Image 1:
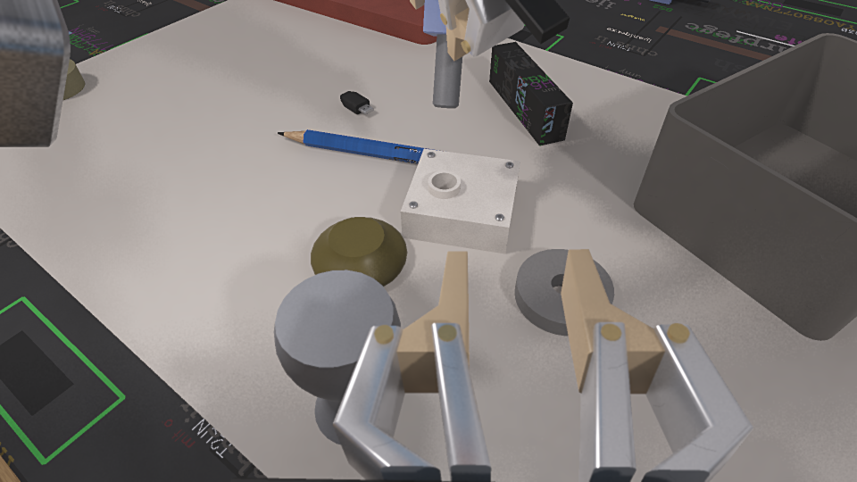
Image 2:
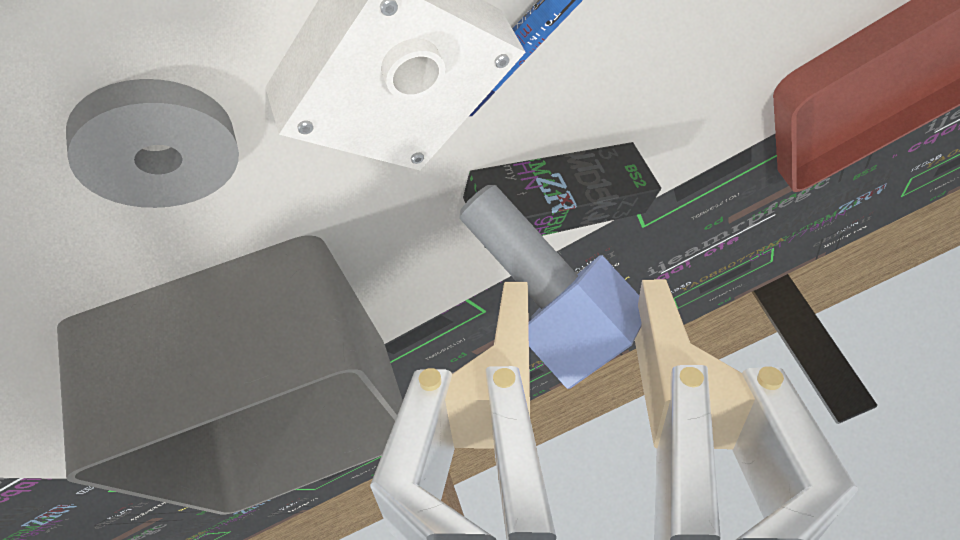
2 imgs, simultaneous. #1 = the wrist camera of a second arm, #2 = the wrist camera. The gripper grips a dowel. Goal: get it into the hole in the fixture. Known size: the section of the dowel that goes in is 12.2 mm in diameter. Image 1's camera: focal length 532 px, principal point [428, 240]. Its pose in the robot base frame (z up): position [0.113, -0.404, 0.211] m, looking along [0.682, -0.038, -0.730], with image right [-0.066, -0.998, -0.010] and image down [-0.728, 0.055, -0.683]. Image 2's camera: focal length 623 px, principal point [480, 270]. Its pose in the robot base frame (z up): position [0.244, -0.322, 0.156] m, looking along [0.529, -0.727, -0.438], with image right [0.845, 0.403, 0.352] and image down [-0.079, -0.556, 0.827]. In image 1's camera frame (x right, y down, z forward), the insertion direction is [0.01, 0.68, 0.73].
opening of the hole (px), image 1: [444, 181]
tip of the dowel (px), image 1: [445, 107]
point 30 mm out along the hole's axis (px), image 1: [445, 133]
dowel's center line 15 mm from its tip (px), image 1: [447, 73]
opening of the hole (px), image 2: [416, 76]
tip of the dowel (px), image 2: [474, 198]
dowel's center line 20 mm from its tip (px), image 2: [528, 258]
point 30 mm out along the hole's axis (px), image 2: [452, 157]
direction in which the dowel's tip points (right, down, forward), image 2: [-0.67, -0.74, 0.05]
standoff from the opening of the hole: 43.7 mm
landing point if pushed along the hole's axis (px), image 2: [420, 76]
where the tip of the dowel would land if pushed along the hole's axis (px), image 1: [444, 179]

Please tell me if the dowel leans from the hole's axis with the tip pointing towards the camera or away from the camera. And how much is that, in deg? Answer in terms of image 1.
29.2° towards

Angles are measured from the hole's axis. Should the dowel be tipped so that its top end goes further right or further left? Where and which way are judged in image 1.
left

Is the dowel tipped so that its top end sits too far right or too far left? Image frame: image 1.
right

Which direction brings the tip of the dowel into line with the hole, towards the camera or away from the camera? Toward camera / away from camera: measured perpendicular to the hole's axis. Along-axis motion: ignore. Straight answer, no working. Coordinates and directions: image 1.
towards
